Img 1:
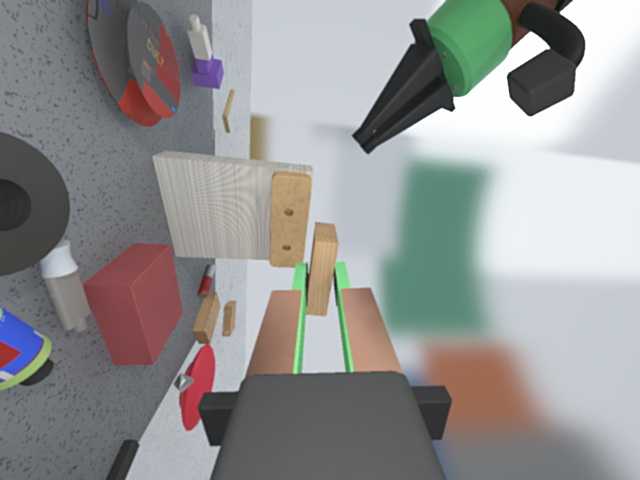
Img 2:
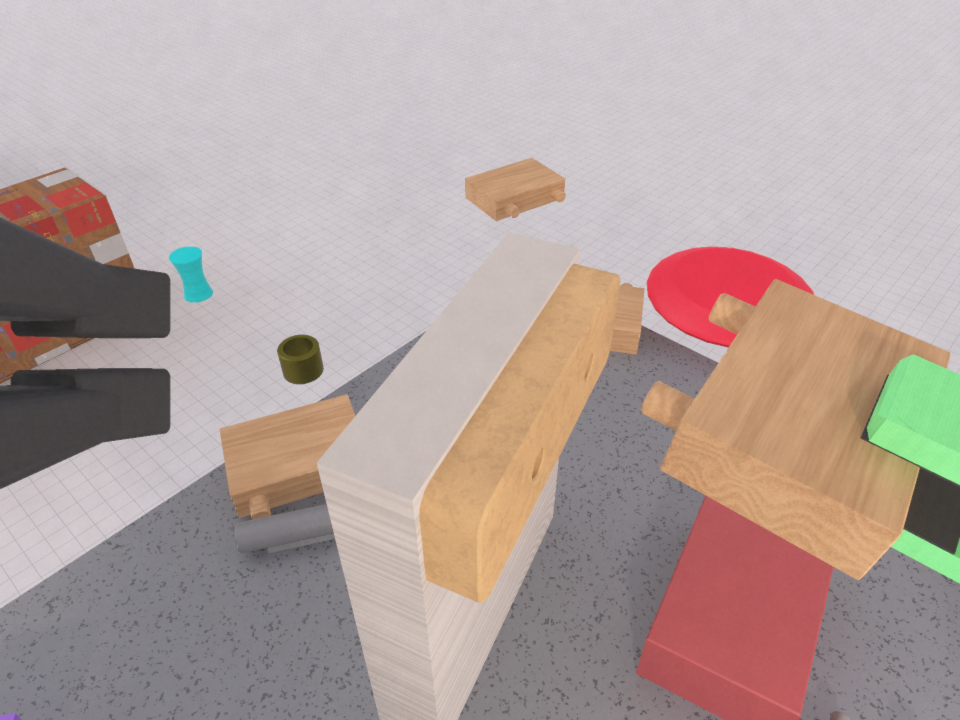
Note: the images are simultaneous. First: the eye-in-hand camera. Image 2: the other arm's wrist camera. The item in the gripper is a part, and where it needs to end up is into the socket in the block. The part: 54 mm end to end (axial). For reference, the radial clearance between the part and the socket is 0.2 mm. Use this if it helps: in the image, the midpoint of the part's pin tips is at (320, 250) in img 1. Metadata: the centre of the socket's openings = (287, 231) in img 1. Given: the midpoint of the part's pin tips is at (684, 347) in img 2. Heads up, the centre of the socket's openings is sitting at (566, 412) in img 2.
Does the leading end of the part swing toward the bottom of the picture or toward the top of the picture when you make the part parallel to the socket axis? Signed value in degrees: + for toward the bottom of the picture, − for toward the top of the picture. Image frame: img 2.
11.0
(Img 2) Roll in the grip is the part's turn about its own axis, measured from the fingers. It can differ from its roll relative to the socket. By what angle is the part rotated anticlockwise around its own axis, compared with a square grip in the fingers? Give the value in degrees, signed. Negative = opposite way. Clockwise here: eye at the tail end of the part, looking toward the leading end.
-9.0
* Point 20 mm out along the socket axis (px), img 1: (287, 241)
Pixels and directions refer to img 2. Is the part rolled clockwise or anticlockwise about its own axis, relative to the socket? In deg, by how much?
0.7° clockwise
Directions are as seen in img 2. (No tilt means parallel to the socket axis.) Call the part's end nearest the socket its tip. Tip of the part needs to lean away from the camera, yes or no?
No
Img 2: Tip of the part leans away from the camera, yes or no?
Yes
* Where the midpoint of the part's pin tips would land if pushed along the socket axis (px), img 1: (317, 235)
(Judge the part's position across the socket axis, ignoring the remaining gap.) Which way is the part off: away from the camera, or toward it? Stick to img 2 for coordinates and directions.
toward
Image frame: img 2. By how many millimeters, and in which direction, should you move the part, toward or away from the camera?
19.3 mm away from the camera
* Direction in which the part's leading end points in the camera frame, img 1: [-0.01, -0.36, 0.93]
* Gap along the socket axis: 27.5 mm
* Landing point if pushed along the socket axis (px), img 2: (578, 319)
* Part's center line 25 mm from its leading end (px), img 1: (320, 263)
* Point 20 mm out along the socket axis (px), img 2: (634, 433)
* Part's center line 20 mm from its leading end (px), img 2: (762, 385)
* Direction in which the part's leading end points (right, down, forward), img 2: [-0.82, -0.45, 0.36]
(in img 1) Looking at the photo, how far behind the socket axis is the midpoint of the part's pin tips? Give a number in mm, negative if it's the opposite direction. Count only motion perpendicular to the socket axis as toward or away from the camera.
7.6
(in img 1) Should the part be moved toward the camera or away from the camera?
toward the camera
